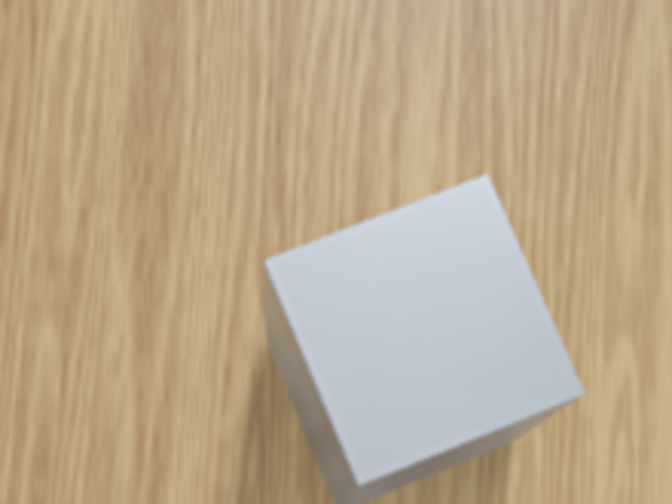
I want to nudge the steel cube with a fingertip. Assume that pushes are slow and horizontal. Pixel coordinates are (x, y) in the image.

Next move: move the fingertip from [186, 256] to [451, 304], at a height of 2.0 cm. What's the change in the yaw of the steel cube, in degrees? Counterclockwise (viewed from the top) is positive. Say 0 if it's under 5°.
-31
